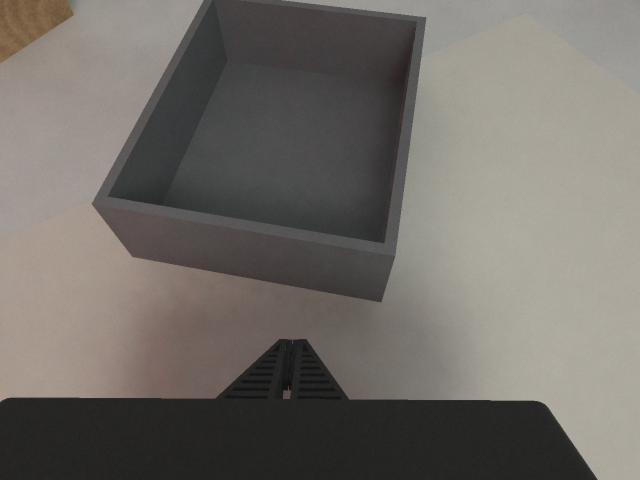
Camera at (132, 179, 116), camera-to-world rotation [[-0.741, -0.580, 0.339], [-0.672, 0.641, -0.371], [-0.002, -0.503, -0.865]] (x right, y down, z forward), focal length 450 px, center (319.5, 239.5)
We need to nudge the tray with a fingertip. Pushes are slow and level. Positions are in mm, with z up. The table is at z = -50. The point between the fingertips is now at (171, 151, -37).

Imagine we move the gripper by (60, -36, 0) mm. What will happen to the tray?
It slides, and turns clockwise by about 10° (seen from above).
